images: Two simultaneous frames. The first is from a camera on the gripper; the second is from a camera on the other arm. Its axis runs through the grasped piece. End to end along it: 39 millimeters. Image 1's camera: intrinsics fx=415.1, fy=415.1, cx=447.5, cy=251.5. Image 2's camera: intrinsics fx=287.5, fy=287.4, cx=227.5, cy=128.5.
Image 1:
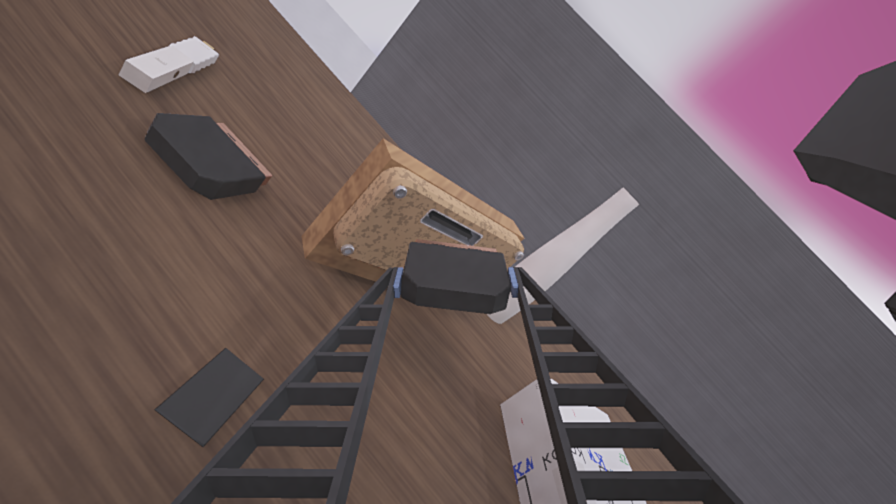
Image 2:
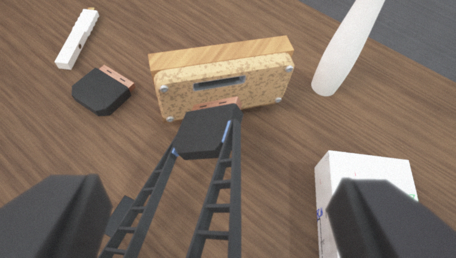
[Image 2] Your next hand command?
Swing the grasped piece's back end 28.1 degrees right and 9.6 degrees away from the camera, pivoting on its leading end. Twist it 34.4 degrees clockwise, as seen from its back end. Shift the grasped piece 6 mm right. Then slide it straight in.
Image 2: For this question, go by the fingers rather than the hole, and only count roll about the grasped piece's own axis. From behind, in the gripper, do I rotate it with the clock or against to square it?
against
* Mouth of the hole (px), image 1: (453, 229)
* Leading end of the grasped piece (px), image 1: (455, 251)
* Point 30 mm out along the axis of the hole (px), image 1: (477, 278)
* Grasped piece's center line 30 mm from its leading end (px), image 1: (455, 287)
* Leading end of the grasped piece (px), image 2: (217, 104)
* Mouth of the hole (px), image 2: (219, 83)
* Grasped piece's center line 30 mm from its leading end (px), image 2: (203, 142)
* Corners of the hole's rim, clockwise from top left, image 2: (193, 83), (245, 75), (244, 82), (193, 91)
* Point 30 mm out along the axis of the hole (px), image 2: (231, 120)
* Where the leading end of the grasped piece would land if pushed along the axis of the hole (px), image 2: (211, 85)
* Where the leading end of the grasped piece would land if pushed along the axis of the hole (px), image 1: (443, 226)
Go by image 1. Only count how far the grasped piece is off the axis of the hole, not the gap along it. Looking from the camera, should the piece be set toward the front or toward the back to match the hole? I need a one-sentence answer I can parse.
It should be set toward the back.
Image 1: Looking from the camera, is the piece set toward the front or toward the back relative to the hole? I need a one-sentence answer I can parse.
It is set toward the front.
